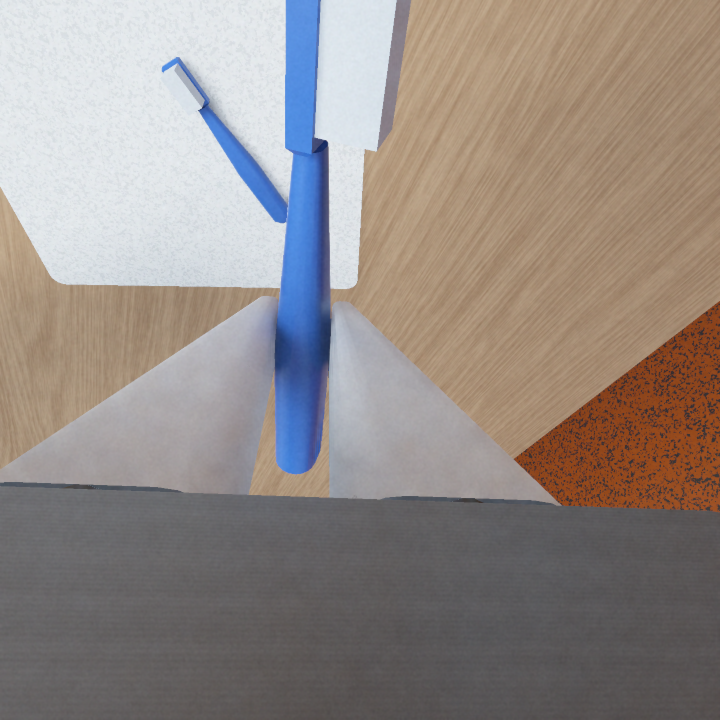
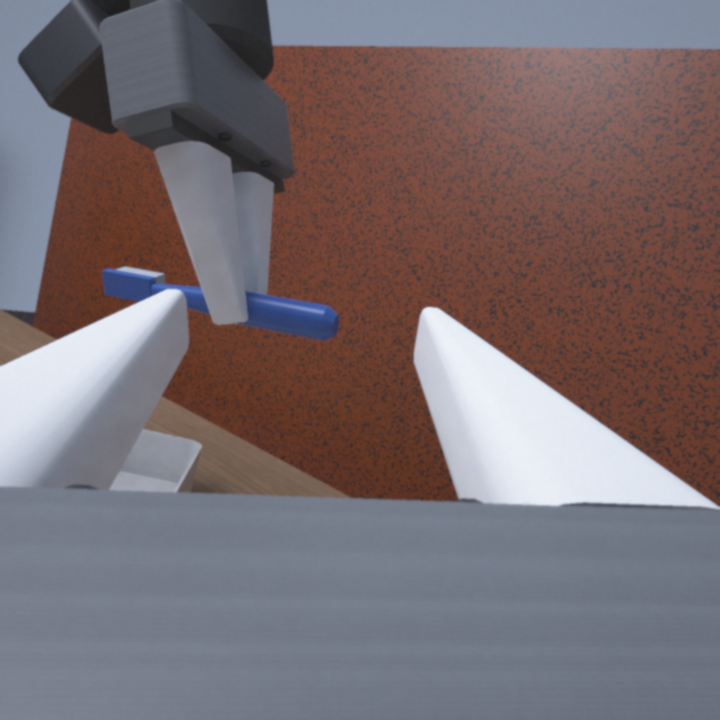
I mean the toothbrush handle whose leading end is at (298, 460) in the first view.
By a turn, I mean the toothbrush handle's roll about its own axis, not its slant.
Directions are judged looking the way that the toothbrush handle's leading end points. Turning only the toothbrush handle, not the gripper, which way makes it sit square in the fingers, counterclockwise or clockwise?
Counterclockwise
